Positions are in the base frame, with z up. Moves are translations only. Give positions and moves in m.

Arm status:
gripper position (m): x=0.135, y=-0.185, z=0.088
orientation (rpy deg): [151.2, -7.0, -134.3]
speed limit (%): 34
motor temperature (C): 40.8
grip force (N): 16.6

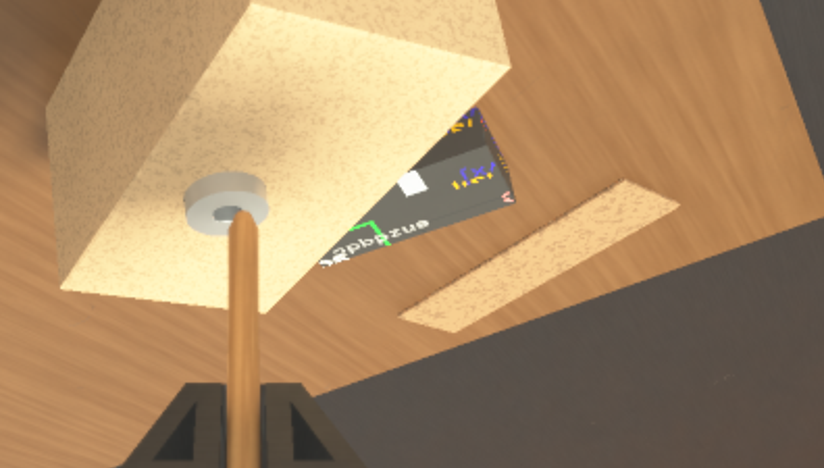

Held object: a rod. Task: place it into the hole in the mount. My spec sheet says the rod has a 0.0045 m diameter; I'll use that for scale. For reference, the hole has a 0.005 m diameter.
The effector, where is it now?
x=0.135, y=-0.185, z=0.088
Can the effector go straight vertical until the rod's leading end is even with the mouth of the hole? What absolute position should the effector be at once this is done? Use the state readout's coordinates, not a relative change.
x=0.135, y=-0.185, z=0.078
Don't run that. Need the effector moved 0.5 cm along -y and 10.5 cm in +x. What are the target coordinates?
x=0.240, y=-0.190, z=0.088
